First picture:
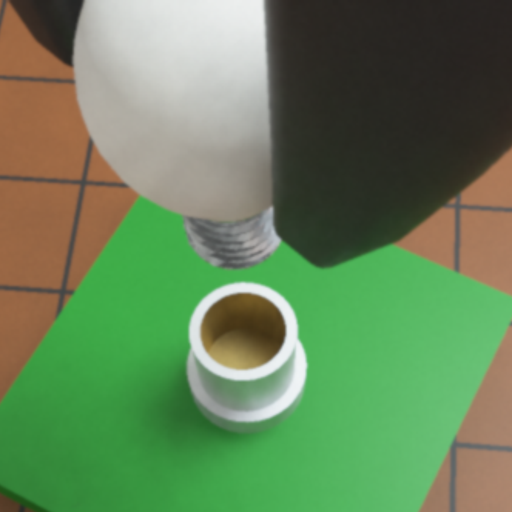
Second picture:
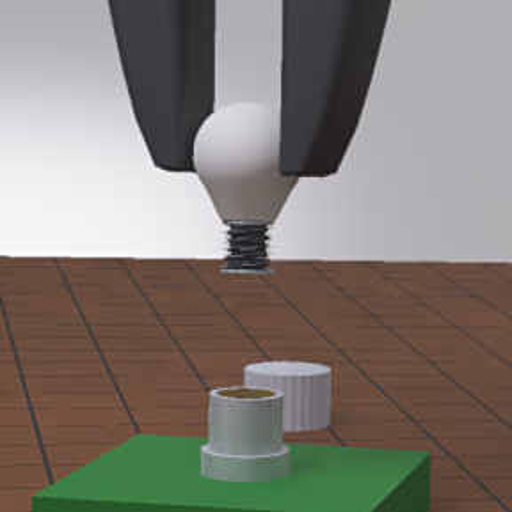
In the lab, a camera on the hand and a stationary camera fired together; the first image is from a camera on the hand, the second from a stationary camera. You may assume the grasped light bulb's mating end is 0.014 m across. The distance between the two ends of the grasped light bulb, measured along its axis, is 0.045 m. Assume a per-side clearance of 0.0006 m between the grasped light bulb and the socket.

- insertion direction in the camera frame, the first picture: [0.02, 0.32, 0.95]
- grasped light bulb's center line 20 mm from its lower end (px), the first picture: (223, 139)
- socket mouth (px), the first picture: (243, 330)
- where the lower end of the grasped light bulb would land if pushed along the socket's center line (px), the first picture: (245, 331)
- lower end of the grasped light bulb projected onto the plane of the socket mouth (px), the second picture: (245, 393)
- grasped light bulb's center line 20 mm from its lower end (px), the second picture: (248, 197)

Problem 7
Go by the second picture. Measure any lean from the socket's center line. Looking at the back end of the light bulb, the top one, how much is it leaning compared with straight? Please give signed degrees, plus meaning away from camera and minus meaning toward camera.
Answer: +5°

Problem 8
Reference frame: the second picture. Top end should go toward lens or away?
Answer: toward
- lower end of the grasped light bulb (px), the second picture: (247, 273)
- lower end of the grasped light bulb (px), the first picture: (235, 226)
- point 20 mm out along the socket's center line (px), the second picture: (247, 318)
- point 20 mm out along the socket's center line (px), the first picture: (237, 270)
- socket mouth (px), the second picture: (246, 393)
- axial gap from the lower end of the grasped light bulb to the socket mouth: 32.0 mm
